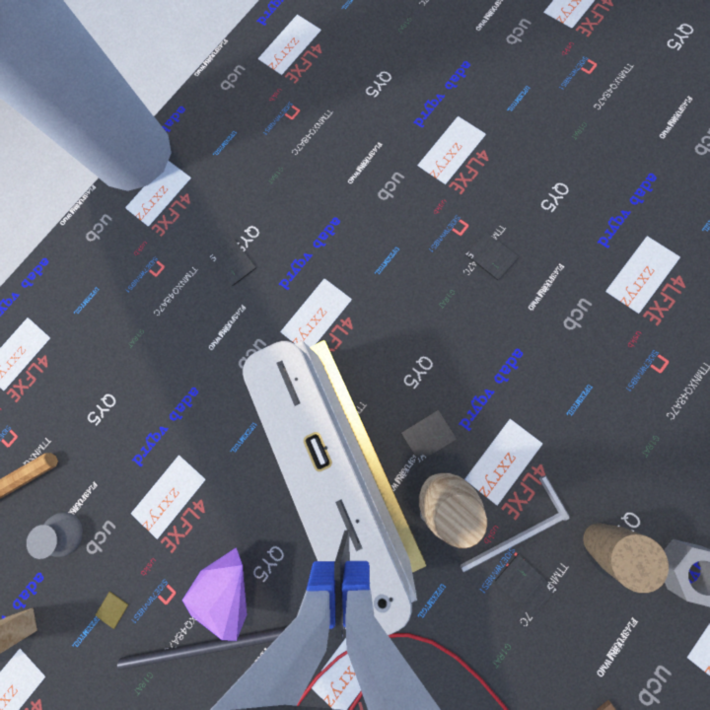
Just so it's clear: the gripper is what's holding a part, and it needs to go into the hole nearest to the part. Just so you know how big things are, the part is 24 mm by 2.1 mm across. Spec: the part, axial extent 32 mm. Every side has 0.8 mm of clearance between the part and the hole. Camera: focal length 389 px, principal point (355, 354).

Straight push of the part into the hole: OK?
No. Tilt the part's tail end 4° toward the viewer, pivoting on its leading end. Turn it 23° anticlockwise, as seen from its tail end. Shift the part 3.6 mm to the left and 4.9 mm toward the viewer. Then guide it straight in.

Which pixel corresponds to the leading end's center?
(347, 559)

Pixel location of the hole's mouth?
(348, 525)

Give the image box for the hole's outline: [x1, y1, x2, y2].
[335, 498, 362, 551]

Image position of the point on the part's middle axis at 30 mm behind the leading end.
(338, 597)

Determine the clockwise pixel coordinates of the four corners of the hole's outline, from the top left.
(335, 501), (341, 498), (362, 548), (356, 551)

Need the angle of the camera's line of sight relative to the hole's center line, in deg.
16°

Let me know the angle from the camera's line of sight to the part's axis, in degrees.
23°

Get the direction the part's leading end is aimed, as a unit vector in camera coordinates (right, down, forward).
[0.08, 0.09, 0.99]

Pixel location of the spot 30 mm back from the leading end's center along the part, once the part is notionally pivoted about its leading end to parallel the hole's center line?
(339, 592)

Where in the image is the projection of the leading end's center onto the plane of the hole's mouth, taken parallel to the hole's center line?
(353, 537)
